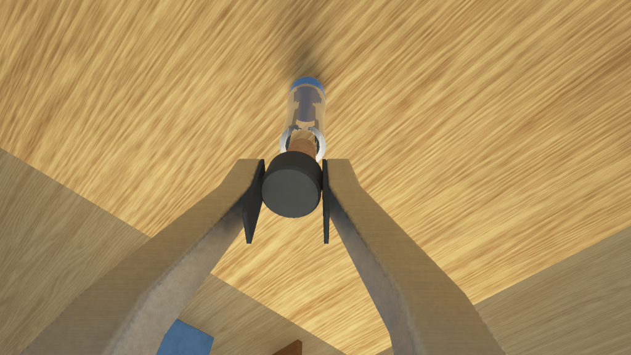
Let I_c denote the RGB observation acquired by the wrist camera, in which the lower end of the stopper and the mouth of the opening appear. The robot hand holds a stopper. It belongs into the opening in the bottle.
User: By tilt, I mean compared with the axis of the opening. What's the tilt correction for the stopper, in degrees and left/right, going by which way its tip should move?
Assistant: 4.7° left
